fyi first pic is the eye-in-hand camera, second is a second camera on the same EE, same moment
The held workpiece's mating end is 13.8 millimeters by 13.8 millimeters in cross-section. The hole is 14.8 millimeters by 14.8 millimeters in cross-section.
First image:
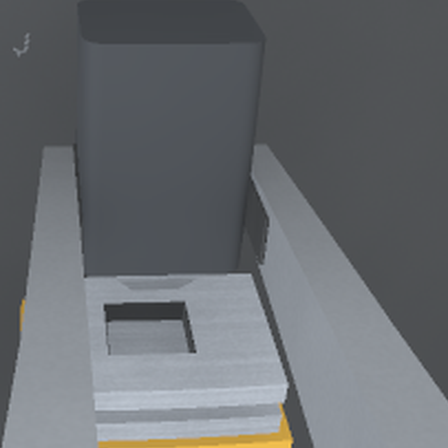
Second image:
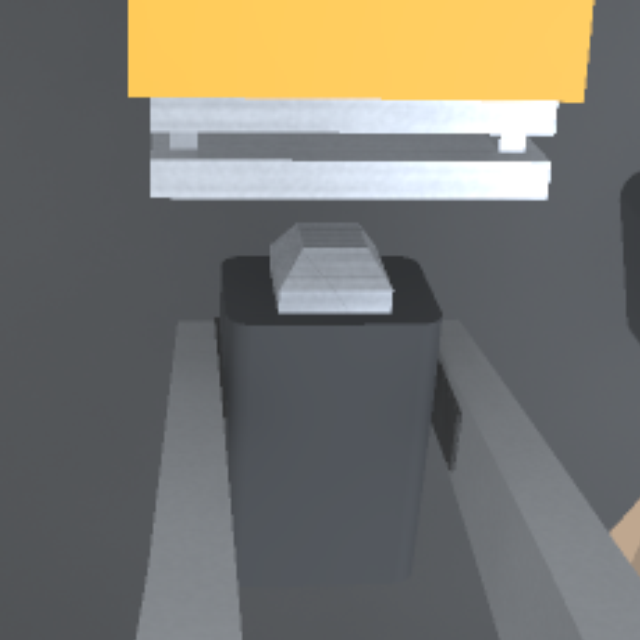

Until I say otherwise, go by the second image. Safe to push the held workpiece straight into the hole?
Yes. It's lined up and straight, so guide it straight in.

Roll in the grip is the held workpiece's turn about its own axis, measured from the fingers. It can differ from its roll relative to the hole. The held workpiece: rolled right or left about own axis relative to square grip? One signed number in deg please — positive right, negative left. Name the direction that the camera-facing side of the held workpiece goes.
0
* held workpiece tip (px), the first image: [152, 276]
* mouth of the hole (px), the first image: [148, 327]
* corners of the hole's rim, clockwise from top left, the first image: [104, 303], [183, 302], [195, 352], [109, 354]
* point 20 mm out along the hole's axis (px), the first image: [155, 234]
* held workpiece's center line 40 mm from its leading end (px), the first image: [166, 62]
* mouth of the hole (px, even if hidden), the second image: [336, 147]
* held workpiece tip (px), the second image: [331, 234]
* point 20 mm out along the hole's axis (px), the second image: [327, 298]
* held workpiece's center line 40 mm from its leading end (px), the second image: [312, 500]
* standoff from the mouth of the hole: 11.3 mm
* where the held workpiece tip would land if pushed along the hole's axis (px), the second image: [336, 147]
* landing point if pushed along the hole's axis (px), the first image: [148, 327]
